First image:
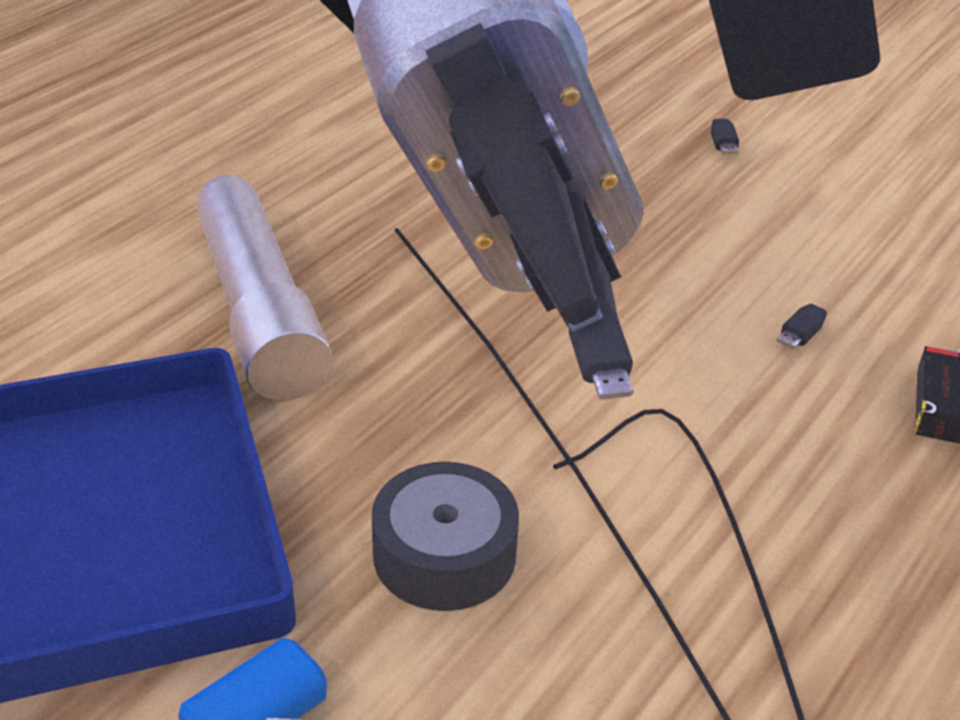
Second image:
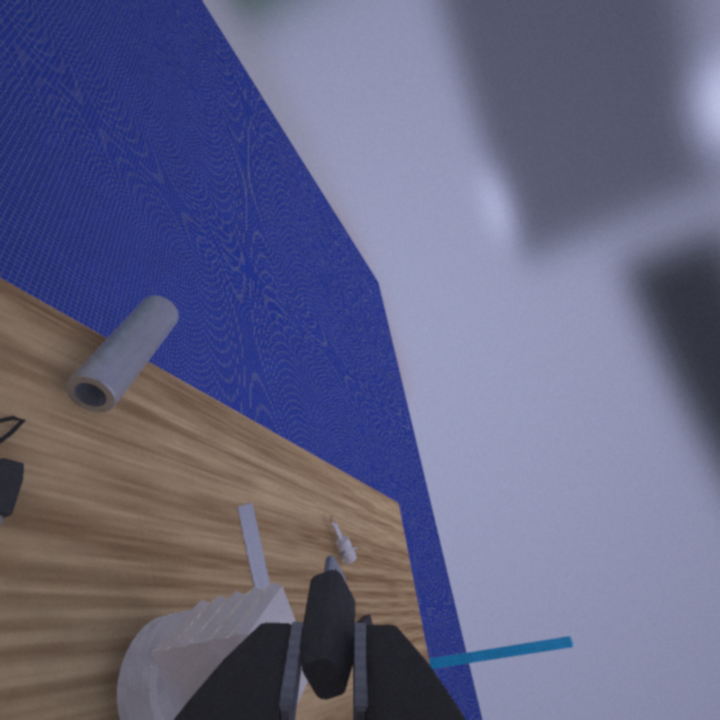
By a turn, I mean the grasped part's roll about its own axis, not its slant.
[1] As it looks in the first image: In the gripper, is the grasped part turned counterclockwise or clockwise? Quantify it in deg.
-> clockwise, 26°

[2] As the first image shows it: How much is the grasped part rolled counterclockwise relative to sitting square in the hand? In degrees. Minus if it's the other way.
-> -26

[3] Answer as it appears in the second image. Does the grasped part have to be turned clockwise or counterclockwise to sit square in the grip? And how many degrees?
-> clockwise, 26°

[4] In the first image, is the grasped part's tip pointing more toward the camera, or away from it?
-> toward
